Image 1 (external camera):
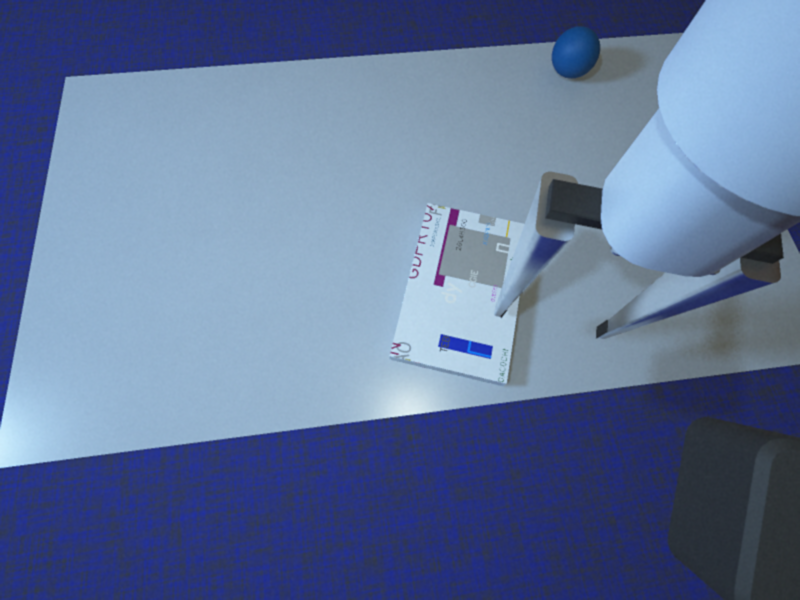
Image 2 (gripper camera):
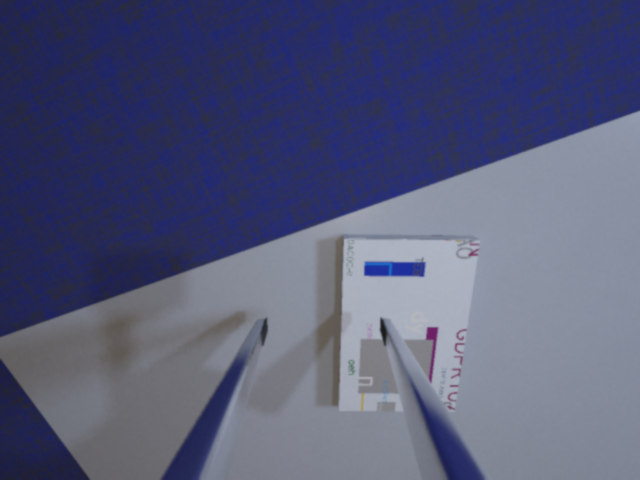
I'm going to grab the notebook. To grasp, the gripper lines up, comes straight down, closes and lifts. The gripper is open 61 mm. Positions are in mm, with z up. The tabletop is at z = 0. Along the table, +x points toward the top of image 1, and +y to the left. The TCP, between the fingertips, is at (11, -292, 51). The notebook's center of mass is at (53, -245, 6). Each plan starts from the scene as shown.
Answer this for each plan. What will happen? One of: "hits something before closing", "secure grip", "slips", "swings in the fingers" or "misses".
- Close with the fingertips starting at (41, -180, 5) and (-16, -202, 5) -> slips
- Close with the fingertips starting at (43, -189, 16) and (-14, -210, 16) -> misses
